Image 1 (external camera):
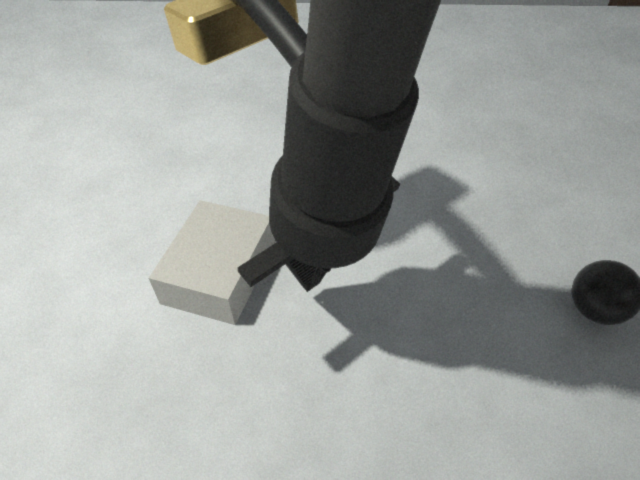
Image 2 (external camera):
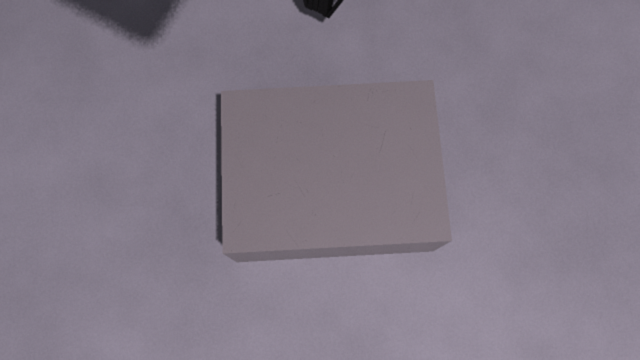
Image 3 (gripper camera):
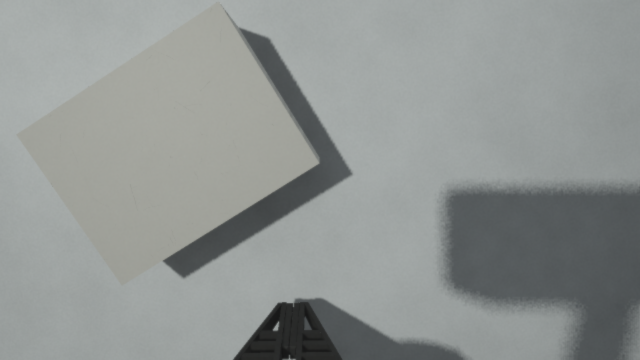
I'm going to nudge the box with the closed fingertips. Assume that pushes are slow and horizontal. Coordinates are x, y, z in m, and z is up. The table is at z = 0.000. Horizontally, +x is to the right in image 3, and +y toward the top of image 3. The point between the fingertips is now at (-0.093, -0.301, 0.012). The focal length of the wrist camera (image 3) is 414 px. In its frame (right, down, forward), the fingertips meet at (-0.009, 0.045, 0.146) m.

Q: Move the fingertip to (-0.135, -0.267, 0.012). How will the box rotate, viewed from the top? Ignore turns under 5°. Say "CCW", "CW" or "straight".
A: CW

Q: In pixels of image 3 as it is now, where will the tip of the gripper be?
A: (173, 212)

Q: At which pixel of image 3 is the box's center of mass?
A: (184, 147)
